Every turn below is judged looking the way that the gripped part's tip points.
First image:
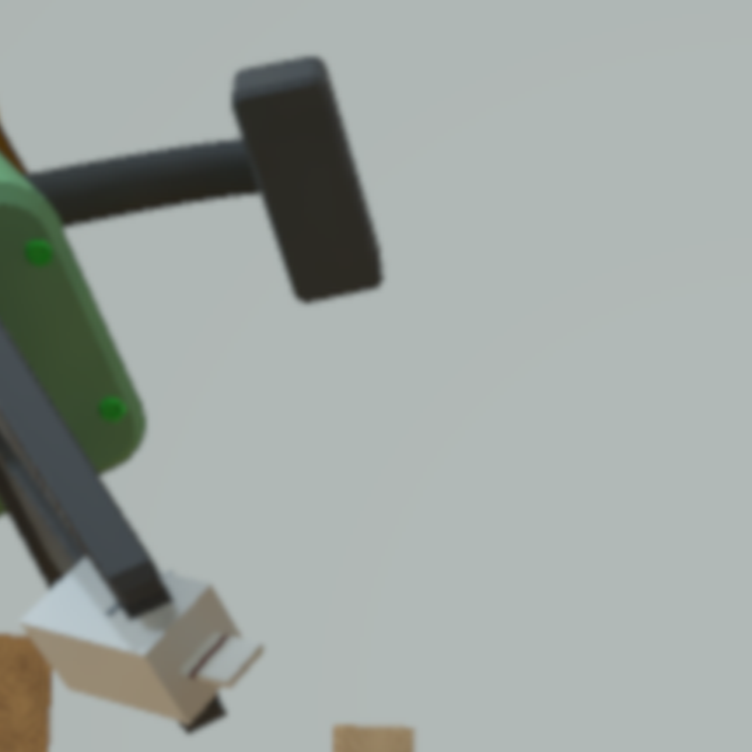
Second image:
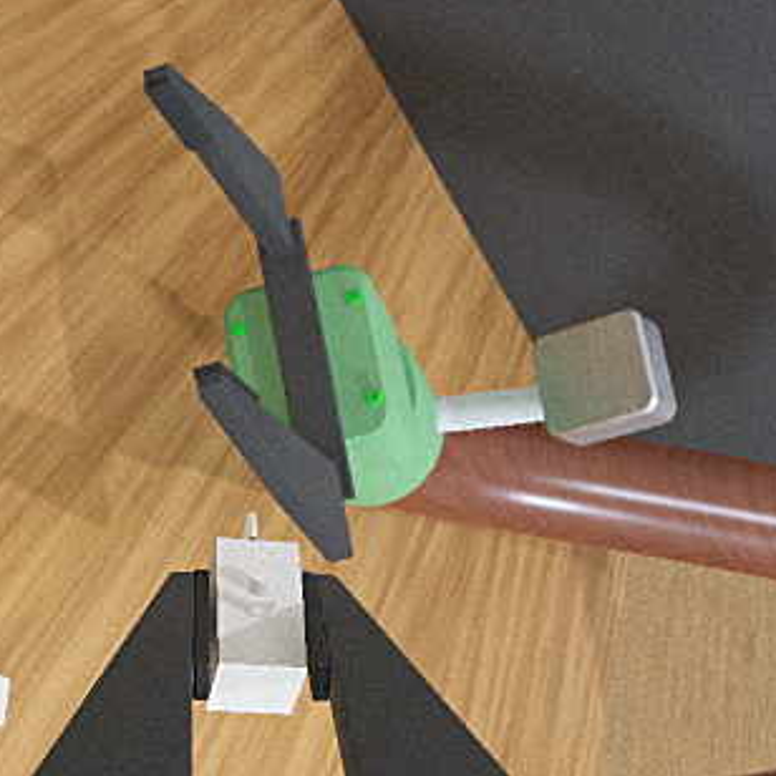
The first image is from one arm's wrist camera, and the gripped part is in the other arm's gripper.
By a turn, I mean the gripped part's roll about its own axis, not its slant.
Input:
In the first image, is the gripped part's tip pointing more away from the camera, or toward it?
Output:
toward
